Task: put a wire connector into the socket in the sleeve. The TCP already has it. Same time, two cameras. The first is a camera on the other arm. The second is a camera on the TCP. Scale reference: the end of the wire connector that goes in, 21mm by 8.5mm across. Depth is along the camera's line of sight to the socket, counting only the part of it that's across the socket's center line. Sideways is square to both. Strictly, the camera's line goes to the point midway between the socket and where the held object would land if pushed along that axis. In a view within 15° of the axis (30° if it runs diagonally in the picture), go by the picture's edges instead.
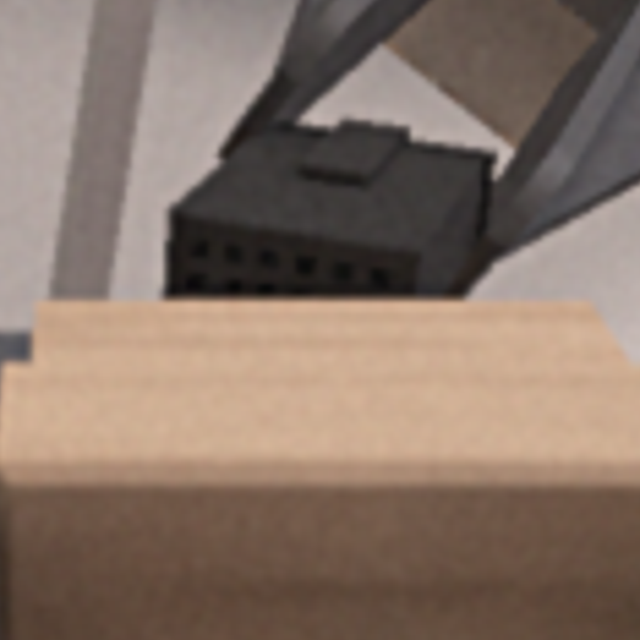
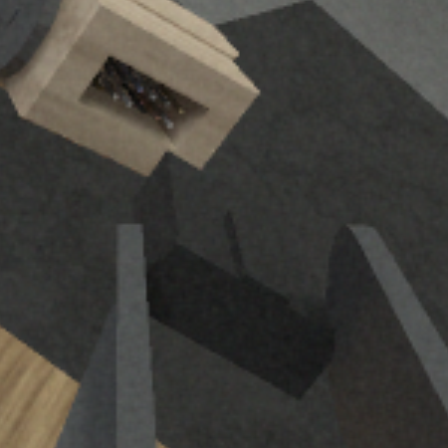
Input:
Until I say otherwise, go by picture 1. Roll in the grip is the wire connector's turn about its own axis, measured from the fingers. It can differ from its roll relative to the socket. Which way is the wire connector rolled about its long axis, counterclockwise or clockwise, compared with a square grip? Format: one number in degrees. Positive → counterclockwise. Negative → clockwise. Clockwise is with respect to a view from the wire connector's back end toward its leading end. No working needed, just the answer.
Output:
-32
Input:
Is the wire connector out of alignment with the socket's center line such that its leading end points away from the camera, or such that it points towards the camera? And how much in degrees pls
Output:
7 degrees towards
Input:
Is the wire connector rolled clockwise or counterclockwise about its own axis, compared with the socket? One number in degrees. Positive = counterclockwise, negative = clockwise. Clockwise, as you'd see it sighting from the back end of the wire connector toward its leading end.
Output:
2
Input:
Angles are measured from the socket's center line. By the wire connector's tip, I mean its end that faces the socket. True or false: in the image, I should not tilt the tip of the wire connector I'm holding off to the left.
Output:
True
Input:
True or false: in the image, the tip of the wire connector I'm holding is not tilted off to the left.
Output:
False
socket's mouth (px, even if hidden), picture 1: (305, 458)
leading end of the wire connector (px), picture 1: (286, 280)
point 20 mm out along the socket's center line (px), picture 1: (276, 340)
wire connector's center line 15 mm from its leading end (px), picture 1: (333, 225)
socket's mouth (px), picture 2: (145, 105)
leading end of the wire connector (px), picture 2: (214, 212)
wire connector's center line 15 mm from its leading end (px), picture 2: (225, 262)
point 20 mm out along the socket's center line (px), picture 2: (190, 170)
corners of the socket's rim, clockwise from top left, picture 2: (109, 54), (209, 108), (177, 151), (77, 101)
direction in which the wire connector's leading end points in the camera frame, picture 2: [0.01, -0.35, 0.94]
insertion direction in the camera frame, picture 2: [-0.30, -0.51, 0.81]
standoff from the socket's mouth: 32.3 mm
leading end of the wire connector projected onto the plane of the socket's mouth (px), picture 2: (136, 100)
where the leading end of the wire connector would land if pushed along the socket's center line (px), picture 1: (334, 457)
